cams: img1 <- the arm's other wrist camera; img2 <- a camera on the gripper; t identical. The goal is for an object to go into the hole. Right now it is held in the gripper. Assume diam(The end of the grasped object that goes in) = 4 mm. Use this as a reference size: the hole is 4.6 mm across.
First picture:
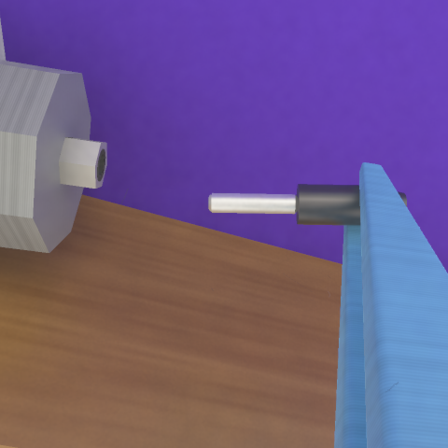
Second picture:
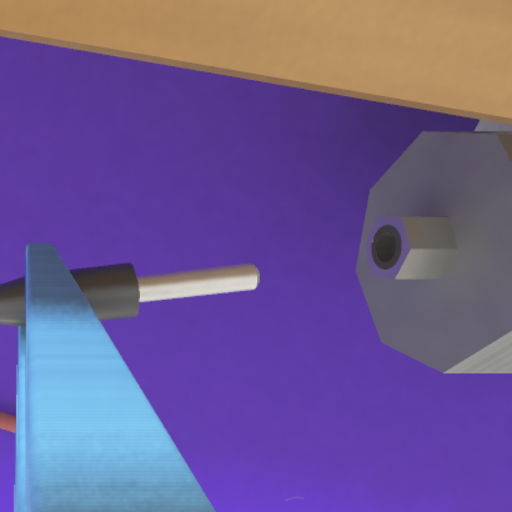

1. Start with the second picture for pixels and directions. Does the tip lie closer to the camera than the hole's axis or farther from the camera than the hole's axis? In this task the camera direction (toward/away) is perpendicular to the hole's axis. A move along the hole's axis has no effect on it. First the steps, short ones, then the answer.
The second picture: tip at (255, 275), hole at (386, 247)
The first picture: tip at (209, 202), hole at (101, 165)
Let g be the gap along the axis, d the offset away from the second picture's camera, and s the offset downward in the second picture
s ≈ 4.4 mm
In the second picture it looks 15.8 mm out along the axis: 0.83 g + 0.56 d - 0.01 s = 15.8
In the first picture it looks 4.4 mm across the axis (down is positive): -0.93 d - 0.36 s = 4.4
Solving: g = 23.4 mm, d = -6.4 mm
So: Closer
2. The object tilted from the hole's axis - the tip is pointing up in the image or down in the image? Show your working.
Tip at (255, 275)
30 mm back along its center line: (52, 298)
If it were straight, that would be at (53, 275)
The difference has a component of 23.7 px down in the image
At about 6.64 px/mm, that's 23.7 / 6.64 = 3.6 mm
Its back end leans asin(3.6 / 30) = 7° that way, so its tip points up in the image
So: Up
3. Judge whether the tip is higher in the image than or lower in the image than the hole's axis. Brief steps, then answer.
Tip at (255, 275), hole at (386, 247)
Gap along the axis ≈ 23.4 mm
Pushed straight in, it lands at (413, 275)
Its miss has a component of 28.6 px down in the image
Scale that way ≈ 6.57 px/mm
Offset = 28.6 / 6.57 = 4.4 mm
So: Lower
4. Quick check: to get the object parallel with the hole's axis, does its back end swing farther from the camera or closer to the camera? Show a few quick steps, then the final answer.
If it were straight, the object would be seen about 64° from end-on
It's seen about 69° from end-on
Its back end leans 69 - 64 = 5° farther from the camera, so its tip points closer to the camera
So: Closer
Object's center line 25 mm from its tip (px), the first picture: (331, 204)
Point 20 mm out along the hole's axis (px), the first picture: (196, 179)
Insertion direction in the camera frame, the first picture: [-0.98, -0.14, -0.11]
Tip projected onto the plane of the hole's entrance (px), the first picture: (91, 186)
